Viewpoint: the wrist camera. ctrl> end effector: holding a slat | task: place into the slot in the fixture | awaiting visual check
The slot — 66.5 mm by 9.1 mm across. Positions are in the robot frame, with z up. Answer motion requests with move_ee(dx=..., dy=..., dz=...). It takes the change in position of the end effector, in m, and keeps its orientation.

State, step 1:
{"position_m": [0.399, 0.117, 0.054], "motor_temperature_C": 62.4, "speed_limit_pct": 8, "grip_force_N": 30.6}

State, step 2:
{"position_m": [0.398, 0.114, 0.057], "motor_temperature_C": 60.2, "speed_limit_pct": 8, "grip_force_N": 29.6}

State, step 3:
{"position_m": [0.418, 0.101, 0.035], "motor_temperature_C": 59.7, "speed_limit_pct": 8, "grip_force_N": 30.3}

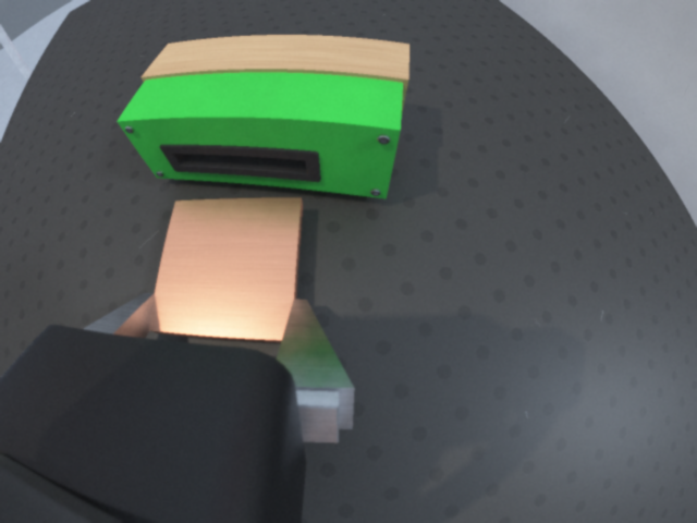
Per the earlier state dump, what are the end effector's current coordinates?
[0.418, 0.101, 0.035]
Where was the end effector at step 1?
[0.399, 0.117, 0.054]
